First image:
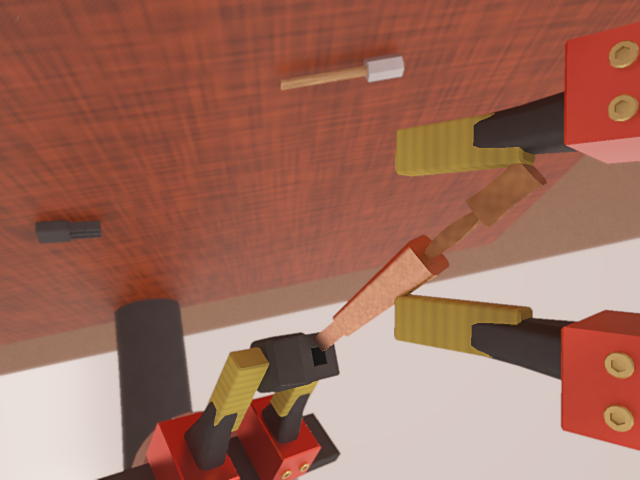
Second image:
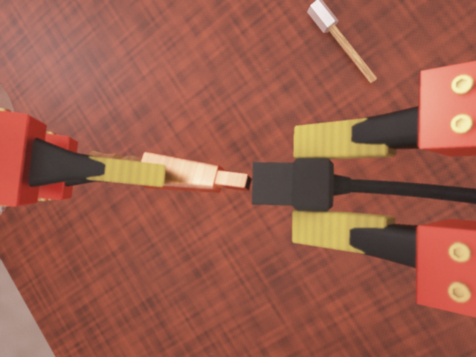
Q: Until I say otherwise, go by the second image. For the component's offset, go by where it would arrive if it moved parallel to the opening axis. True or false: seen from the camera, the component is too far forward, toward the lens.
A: False

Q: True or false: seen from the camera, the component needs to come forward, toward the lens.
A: True

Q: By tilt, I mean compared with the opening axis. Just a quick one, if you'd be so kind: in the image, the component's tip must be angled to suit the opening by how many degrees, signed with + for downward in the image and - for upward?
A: -5°

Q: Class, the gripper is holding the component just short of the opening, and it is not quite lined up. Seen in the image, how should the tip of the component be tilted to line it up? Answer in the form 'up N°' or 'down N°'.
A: up 5°

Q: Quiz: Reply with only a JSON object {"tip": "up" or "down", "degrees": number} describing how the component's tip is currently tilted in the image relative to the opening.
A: {"tip": "down", "degrees": 5}

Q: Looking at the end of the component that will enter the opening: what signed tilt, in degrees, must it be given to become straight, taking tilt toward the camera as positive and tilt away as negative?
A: -21°
